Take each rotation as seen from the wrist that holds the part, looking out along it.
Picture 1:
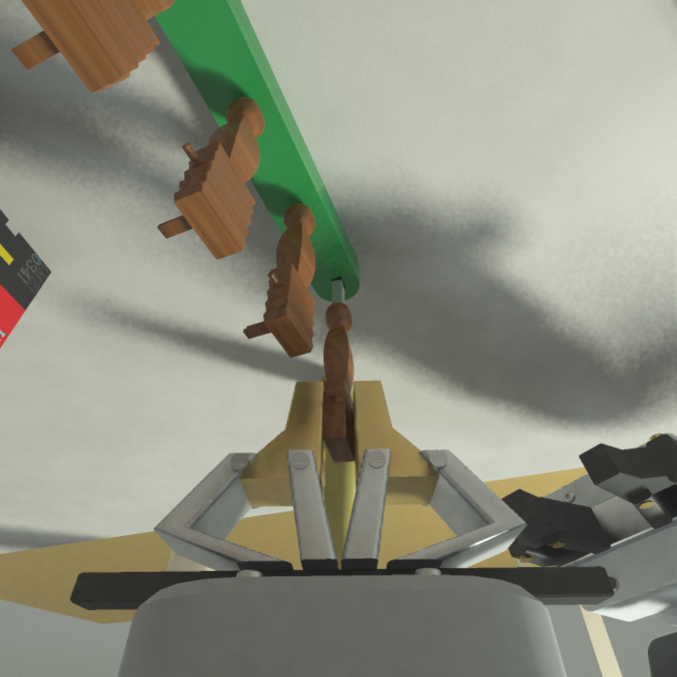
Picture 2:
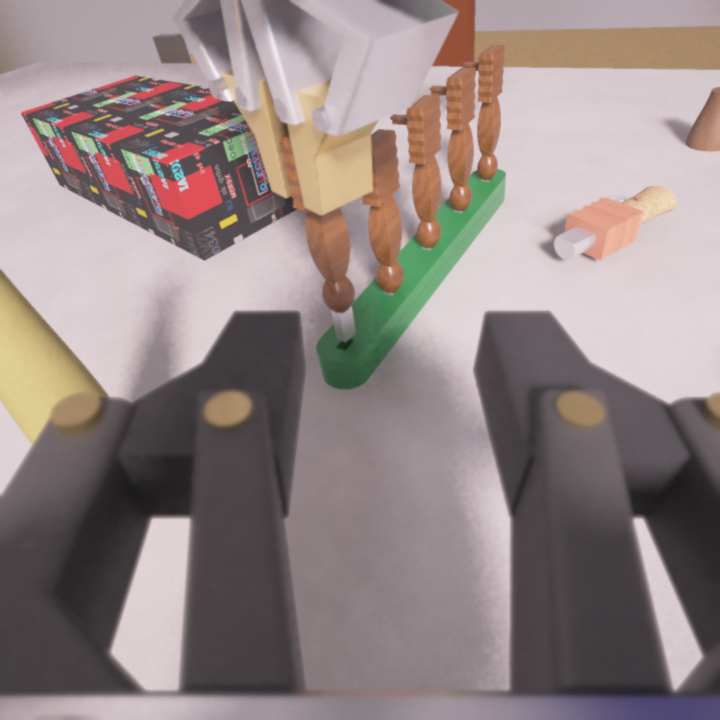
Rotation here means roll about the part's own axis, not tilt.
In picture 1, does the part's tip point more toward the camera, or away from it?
Away
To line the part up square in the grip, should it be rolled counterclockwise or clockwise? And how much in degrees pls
Clockwise, 10.2°
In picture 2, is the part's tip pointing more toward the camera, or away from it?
Away
